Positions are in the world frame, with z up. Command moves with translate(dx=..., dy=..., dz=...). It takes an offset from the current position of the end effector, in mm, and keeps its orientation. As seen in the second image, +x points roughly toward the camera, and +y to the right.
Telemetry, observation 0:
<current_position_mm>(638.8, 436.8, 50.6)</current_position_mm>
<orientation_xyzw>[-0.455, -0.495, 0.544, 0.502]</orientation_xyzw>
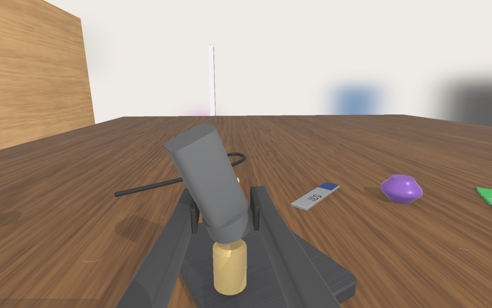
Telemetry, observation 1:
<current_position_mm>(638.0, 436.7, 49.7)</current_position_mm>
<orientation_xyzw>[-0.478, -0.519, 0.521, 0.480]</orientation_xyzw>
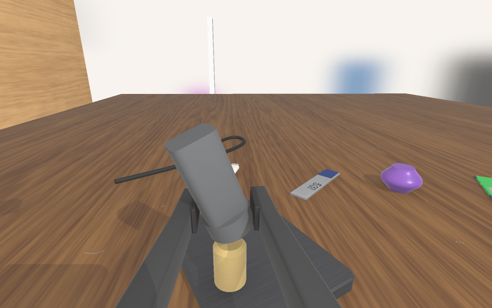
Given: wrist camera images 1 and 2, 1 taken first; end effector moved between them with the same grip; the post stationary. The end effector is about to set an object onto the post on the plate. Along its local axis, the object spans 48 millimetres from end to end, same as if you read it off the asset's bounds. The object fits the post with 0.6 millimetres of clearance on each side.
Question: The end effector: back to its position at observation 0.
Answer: translate(dx=0.8, dy=0.1, dz=0.9)
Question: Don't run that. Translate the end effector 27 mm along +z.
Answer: translate(dx=0.0, dy=0.0, dz=27.0)
